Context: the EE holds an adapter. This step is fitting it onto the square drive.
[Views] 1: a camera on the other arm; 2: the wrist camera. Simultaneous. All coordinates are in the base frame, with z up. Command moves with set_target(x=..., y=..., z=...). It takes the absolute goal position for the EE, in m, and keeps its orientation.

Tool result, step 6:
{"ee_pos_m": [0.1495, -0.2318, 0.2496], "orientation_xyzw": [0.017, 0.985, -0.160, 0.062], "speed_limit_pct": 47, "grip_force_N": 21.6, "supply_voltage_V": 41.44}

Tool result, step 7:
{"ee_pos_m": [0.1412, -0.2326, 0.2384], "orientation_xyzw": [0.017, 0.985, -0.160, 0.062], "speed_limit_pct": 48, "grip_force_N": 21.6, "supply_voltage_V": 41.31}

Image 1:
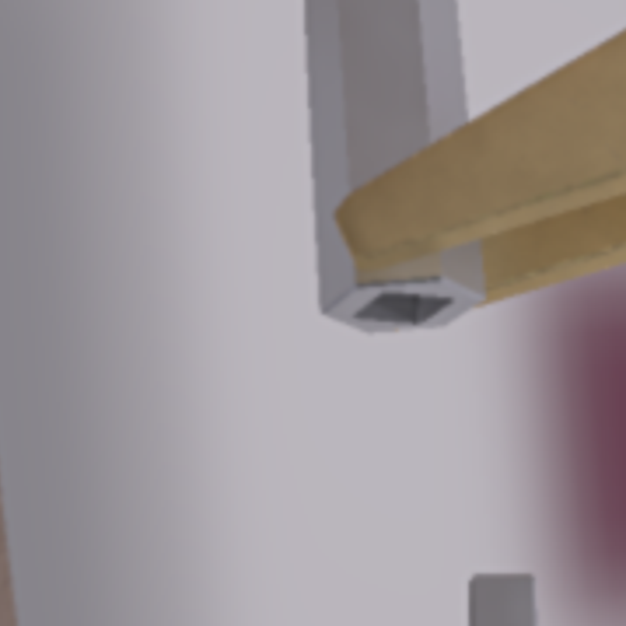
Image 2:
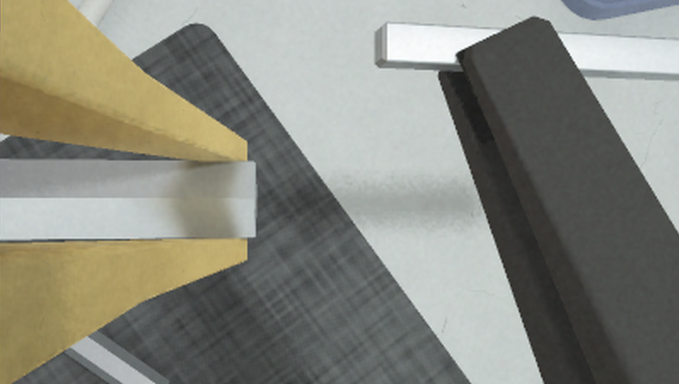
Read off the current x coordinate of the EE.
0.1412 m
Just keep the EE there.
set_target(x=0.1412, y=-0.2326, z=0.2384)
